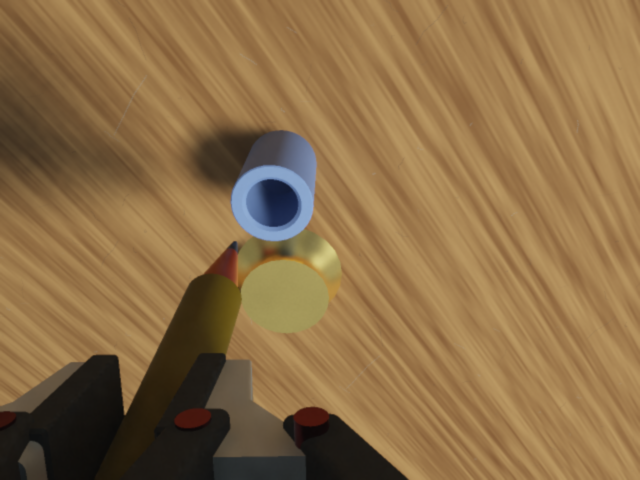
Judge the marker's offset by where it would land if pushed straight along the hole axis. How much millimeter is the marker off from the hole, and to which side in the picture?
7.4 mm to the left
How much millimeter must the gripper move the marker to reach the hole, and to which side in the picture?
7.4 mm to the right
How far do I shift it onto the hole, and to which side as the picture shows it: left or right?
7.4 mm to the right
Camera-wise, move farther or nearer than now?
Nearer
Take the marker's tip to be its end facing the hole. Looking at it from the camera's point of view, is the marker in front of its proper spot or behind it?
behind
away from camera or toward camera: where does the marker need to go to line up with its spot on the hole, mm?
toward camera, 8.4 mm
